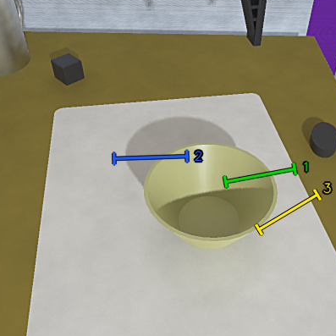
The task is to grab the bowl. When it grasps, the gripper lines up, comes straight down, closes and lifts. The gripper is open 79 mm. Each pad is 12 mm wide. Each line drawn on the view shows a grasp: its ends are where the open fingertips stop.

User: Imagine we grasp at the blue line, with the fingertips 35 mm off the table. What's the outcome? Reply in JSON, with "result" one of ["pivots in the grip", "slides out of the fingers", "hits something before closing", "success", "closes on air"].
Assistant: {"result": "hits something before closing"}
